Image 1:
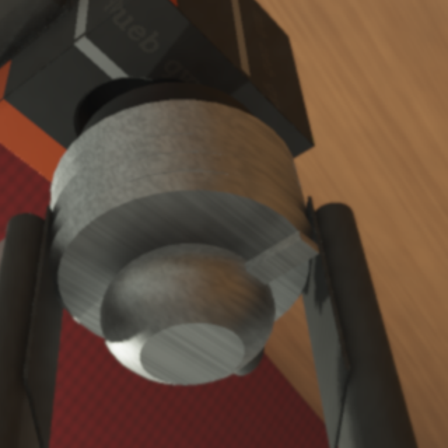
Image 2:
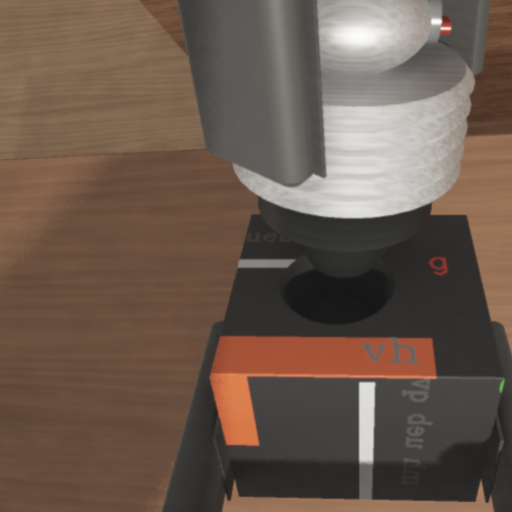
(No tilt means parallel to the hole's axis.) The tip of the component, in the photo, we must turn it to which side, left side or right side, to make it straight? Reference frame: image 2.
right

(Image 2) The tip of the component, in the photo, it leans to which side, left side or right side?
left

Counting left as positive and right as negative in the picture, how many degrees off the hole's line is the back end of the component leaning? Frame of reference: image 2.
-3°

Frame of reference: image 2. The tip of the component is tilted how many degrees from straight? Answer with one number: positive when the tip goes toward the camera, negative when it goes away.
+2°

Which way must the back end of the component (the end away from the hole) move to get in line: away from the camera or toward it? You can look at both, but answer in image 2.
Toward it

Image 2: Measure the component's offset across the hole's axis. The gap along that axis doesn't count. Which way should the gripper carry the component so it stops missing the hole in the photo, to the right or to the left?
It should carry it to the left.

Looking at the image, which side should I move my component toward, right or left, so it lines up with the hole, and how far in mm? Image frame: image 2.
Left, 1.3 mm

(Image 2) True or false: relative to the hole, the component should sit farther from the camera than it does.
False
